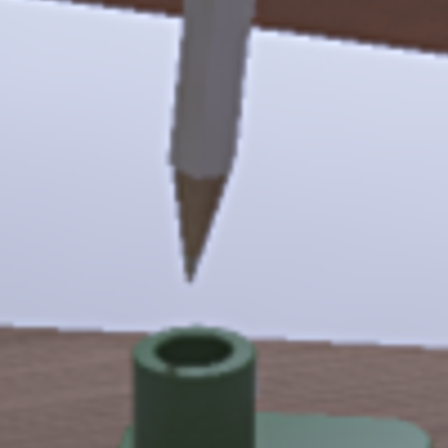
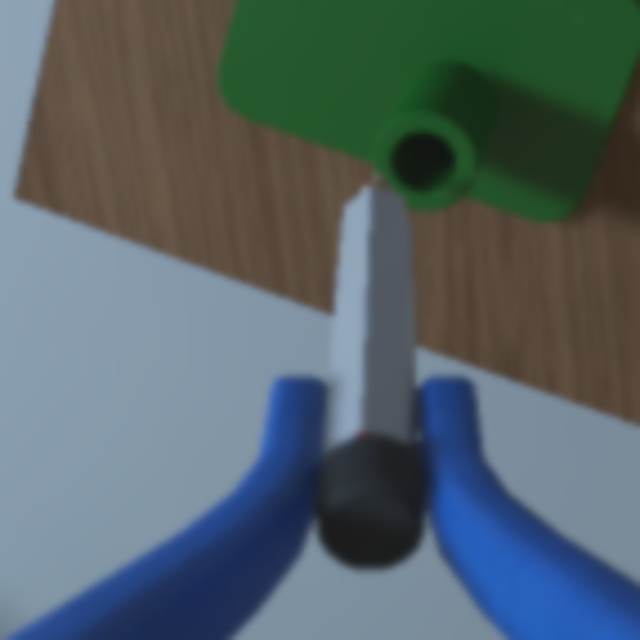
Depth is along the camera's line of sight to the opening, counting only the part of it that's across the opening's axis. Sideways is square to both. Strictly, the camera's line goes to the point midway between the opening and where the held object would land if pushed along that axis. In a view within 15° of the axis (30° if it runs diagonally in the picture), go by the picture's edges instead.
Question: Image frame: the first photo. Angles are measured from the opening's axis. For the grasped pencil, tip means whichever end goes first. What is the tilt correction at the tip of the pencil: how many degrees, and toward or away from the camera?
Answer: 10° toward the camera
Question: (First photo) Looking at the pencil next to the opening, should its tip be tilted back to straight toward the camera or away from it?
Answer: Its tip should be tilted back toward the camera.
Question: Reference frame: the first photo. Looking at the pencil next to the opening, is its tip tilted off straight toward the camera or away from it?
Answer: Its tip is tilted off away from the camera.
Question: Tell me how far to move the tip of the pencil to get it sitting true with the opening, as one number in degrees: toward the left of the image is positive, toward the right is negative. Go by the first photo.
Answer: -5°
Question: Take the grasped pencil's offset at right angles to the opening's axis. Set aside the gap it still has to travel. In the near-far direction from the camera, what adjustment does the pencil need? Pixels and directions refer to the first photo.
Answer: Move it nearer the camera.
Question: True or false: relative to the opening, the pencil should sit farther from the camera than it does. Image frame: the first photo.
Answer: False
